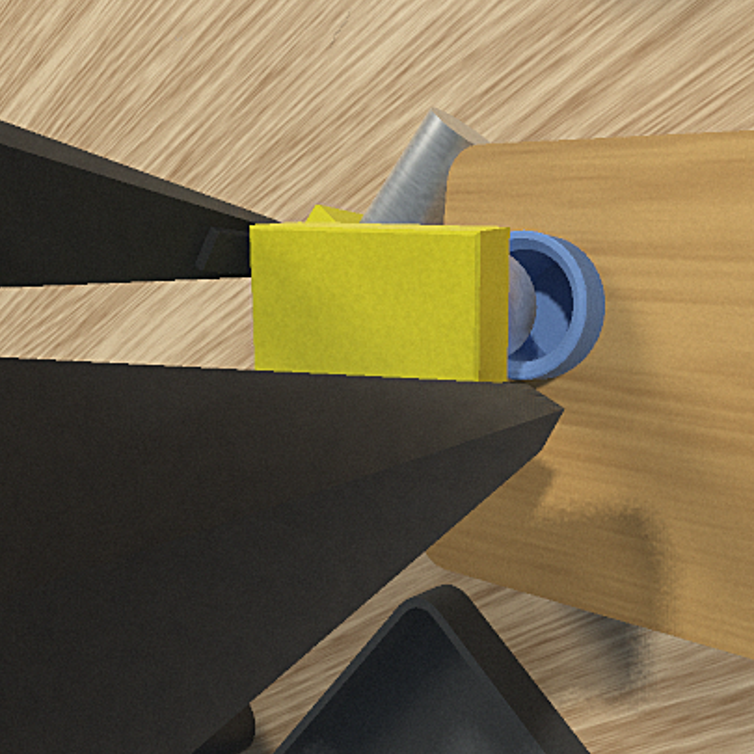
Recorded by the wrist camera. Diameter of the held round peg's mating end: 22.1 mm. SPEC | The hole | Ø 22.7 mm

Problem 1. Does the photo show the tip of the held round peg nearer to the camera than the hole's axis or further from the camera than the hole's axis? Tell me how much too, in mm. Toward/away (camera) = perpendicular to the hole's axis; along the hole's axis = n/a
1.5 mm further

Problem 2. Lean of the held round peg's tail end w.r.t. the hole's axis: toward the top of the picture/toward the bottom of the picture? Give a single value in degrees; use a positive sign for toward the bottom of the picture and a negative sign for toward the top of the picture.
9

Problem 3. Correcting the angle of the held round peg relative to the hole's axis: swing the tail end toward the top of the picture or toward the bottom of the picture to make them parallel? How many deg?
9° up

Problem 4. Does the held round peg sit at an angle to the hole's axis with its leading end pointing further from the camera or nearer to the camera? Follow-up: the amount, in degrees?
14° further

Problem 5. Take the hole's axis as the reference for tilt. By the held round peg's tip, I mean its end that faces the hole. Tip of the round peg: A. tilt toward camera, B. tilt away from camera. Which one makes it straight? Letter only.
A

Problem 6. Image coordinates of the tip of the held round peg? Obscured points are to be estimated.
[479, 304]

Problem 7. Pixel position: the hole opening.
[517, 304]

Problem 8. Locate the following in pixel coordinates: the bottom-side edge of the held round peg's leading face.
[476, 361]

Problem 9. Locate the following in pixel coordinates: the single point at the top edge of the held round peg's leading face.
[482, 245]

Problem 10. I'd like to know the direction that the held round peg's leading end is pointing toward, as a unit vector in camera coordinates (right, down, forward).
[0.33, -0.15, 0.93]

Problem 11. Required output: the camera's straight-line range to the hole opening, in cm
16.1 cm

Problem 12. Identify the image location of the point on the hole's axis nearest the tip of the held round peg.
[486, 301]

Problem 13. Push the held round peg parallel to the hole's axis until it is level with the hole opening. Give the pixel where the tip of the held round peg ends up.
[510, 307]

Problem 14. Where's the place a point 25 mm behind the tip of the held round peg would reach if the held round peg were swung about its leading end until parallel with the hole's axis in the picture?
[398, 296]
